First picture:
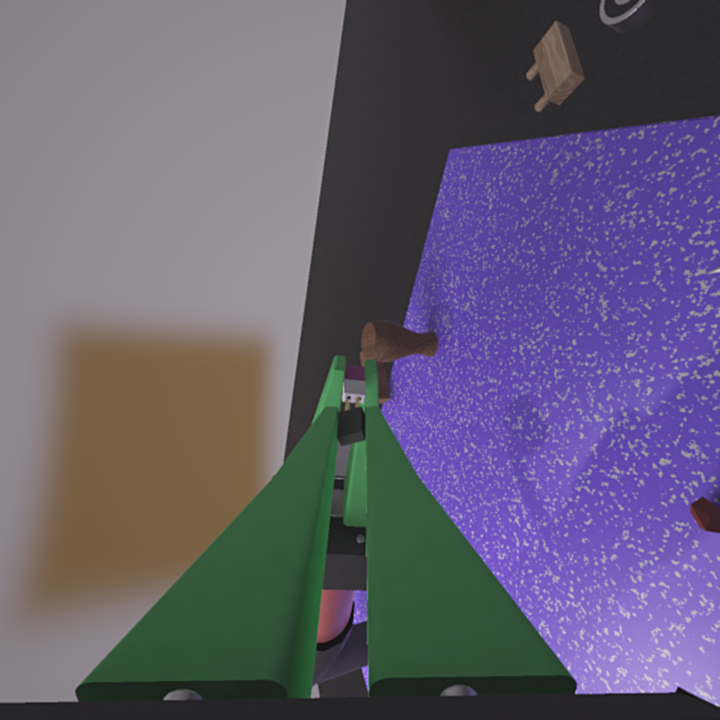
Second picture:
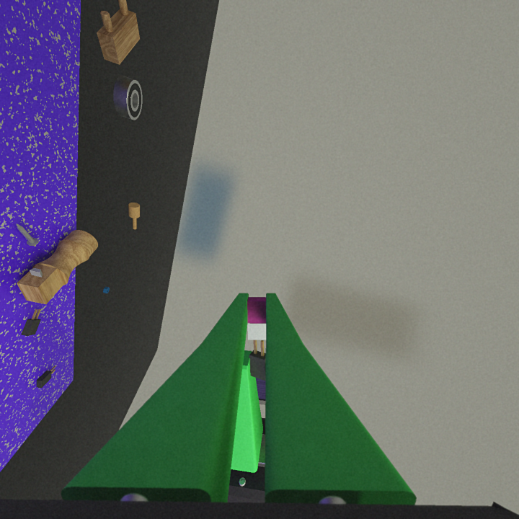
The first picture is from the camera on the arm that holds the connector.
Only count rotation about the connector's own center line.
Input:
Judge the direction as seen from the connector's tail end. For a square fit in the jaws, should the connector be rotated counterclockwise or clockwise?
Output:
clockwise
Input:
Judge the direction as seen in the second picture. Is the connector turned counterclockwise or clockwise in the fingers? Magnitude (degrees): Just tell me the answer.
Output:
clockwise, 17.5 deg
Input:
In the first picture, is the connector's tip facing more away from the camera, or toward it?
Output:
away
